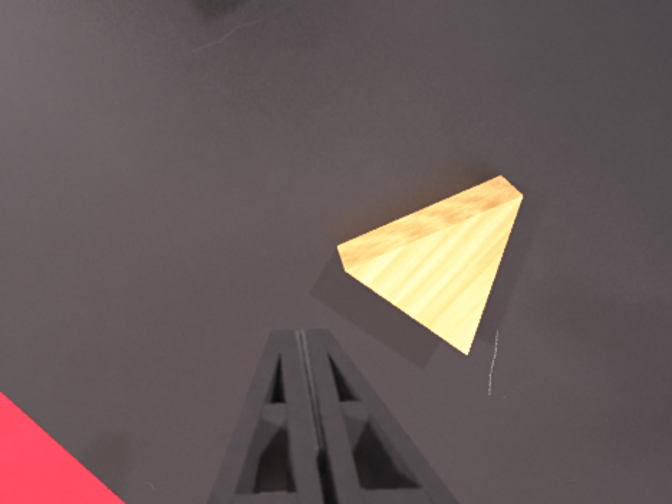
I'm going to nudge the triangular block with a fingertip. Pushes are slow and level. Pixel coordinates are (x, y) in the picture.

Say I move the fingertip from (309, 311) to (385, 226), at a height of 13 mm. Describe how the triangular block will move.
It slides, and turns clockwise by about 40° (seen from above).
